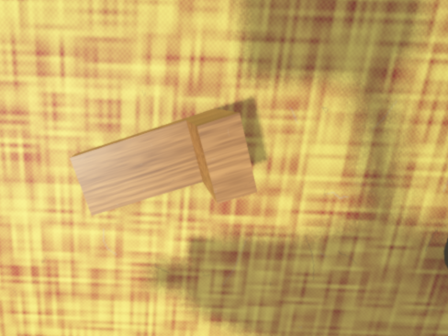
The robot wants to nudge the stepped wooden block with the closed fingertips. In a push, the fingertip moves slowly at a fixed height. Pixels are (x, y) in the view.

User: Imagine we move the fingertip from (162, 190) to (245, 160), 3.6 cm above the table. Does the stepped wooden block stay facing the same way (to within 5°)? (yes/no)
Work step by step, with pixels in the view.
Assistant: In the view, it goes mostly right.
The center of mass is at (175, 159). Projected to the push's height, it's at (178, 165).
The push's line passes below the center of mass.
Pushing right, below the center of mass, turns it counterclockwise.
Answer: no
